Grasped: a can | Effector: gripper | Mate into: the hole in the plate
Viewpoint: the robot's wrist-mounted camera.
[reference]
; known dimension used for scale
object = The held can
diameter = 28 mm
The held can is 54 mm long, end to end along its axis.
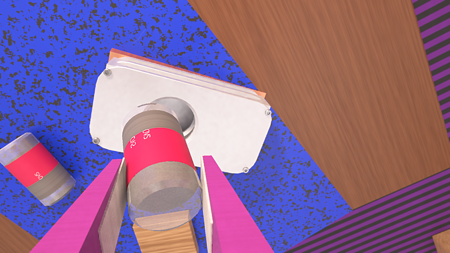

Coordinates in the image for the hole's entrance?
[169, 123]

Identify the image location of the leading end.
[150, 124]

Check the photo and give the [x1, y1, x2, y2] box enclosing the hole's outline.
[143, 99, 195, 146]

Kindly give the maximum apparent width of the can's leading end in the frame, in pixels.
48 px

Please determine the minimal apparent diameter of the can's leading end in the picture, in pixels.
38 px

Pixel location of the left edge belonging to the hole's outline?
[143, 120]

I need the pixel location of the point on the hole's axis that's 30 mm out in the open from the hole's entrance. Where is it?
[168, 145]

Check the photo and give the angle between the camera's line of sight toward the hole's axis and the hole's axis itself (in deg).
24 degrees

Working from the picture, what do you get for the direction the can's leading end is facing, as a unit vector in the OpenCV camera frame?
[-0.31, -0.57, 0.76]

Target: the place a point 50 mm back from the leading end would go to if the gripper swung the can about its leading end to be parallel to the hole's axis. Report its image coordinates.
[138, 182]

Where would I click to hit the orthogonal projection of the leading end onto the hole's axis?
[167, 153]

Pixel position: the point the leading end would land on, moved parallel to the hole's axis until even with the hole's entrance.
[155, 99]

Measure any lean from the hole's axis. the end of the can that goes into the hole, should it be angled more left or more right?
right

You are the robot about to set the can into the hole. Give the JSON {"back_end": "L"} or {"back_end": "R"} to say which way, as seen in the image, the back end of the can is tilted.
{"back_end": "R"}

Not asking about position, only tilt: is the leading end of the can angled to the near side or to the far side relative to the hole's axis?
near side

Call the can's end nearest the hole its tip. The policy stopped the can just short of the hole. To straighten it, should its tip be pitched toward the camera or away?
Its tip should be pitched away from the camera.

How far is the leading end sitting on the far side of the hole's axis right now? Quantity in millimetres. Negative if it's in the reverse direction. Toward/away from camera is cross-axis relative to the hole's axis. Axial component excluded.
-15.5

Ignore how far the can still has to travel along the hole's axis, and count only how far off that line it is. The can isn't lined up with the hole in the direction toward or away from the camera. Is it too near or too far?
Too near
